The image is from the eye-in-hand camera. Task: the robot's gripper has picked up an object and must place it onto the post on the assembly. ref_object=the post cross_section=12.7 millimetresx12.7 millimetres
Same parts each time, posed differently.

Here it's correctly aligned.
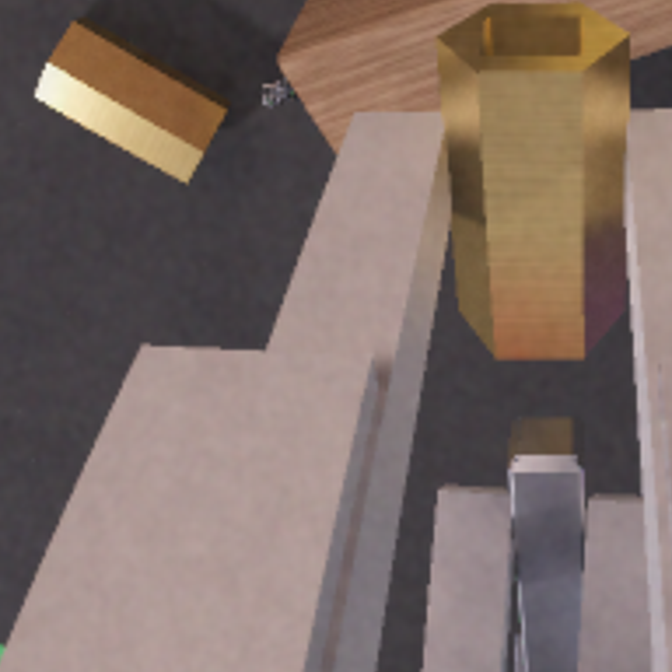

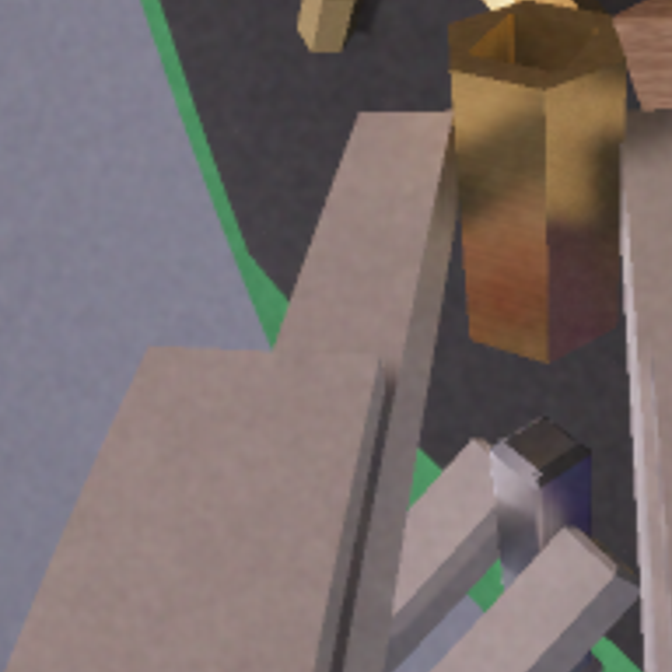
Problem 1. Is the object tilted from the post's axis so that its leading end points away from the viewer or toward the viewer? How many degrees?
3° away
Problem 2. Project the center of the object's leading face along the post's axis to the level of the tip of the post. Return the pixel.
(544, 426)

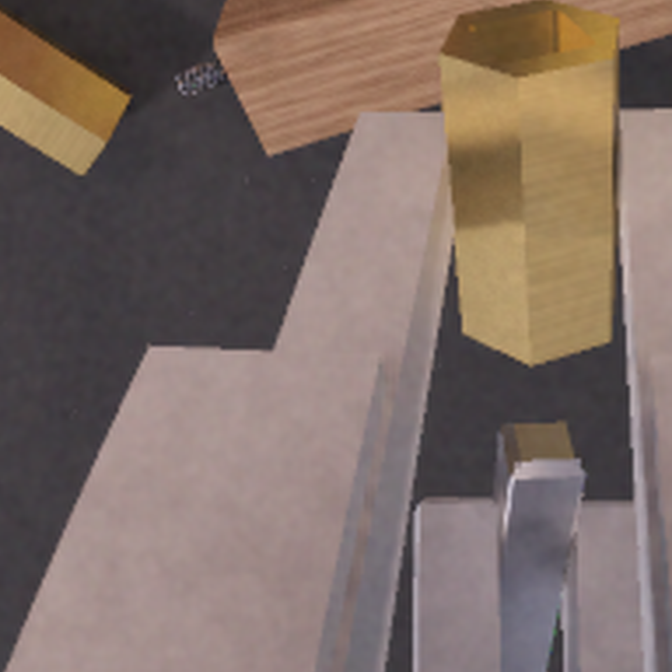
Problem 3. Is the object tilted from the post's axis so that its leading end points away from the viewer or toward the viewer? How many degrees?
2° away
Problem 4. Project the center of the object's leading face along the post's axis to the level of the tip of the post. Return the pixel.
(526, 420)

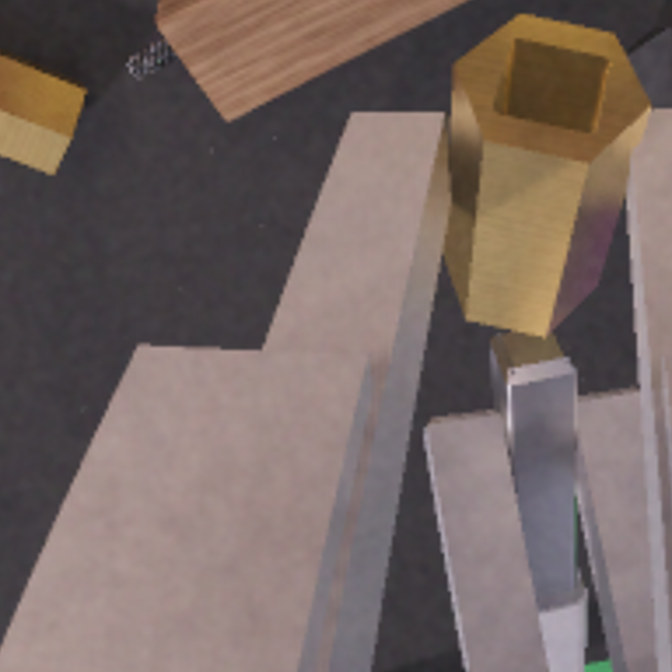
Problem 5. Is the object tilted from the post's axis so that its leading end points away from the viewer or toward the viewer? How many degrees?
20° away
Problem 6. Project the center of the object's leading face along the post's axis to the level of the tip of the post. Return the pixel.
(522, 347)

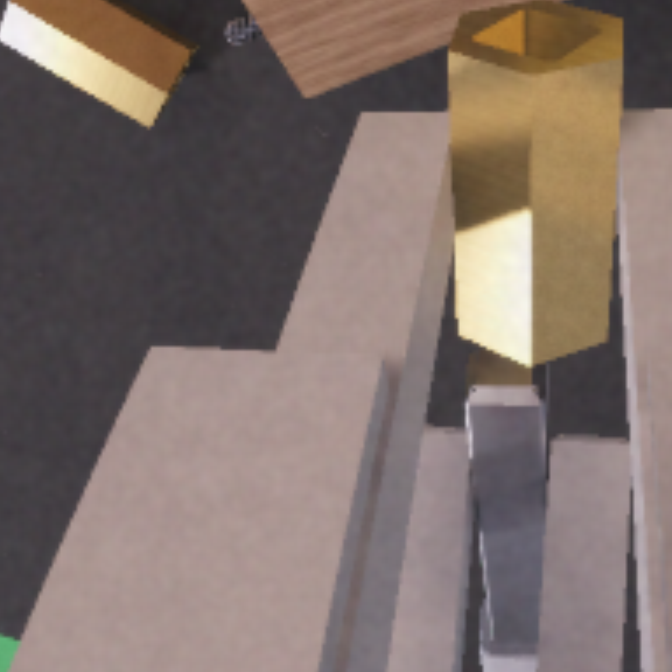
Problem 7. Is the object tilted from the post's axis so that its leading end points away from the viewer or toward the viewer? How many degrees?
0°
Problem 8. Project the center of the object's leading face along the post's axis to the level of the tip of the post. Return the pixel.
(537, 364)

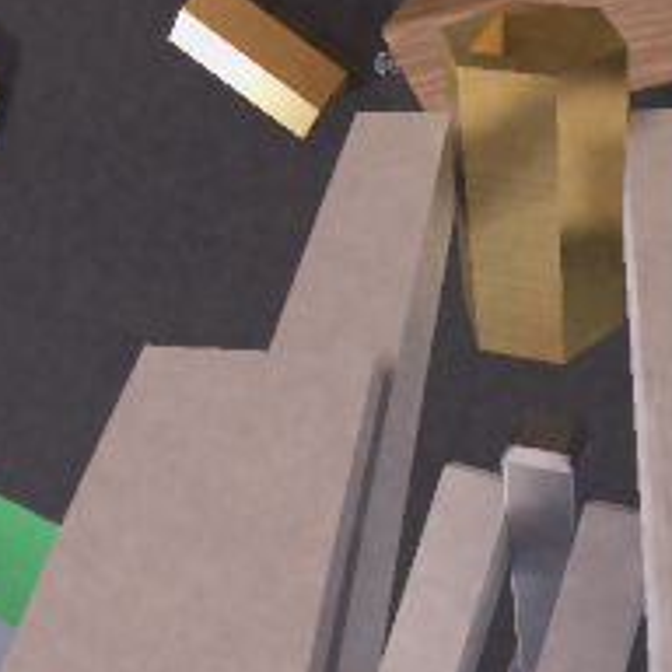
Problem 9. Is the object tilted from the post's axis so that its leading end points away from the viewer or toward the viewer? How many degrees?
0°
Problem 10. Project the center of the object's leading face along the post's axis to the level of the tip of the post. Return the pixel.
(546, 432)

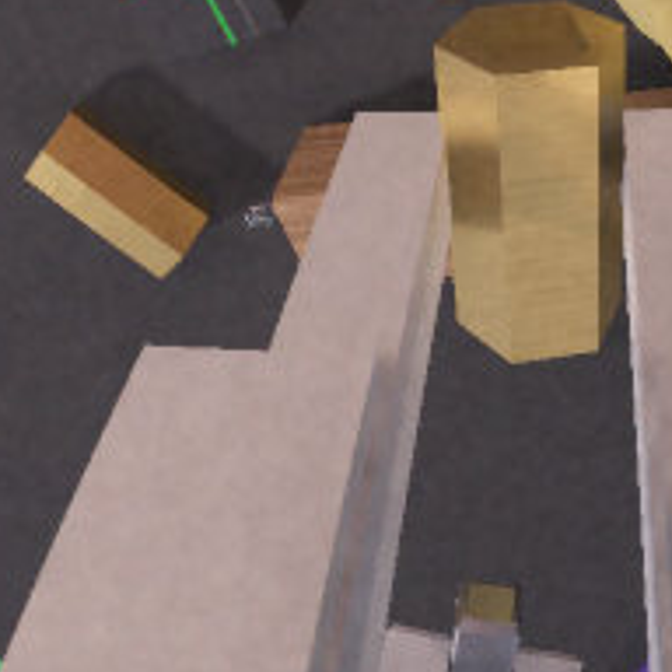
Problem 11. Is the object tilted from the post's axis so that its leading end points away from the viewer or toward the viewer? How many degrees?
1° away
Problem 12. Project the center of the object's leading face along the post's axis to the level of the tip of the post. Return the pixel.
(491, 581)

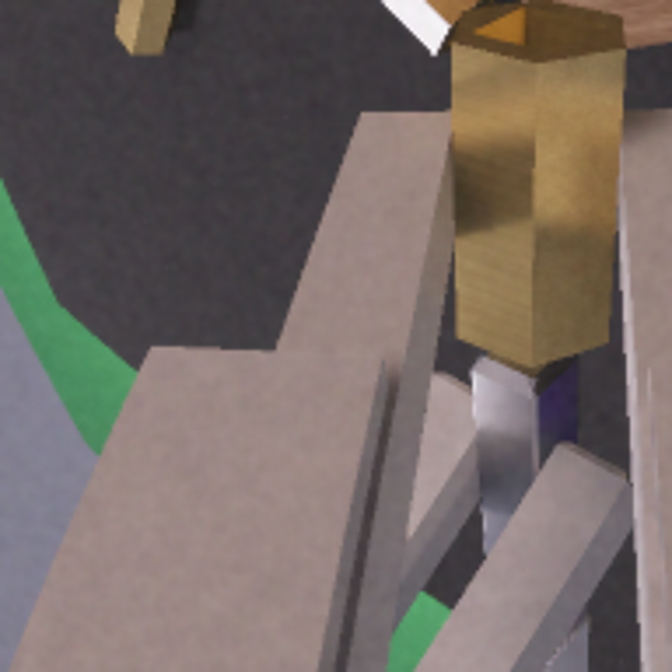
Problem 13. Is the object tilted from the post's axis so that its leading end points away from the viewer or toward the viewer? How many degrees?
3° toward
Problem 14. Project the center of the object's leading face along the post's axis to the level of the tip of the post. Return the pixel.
(534, 352)
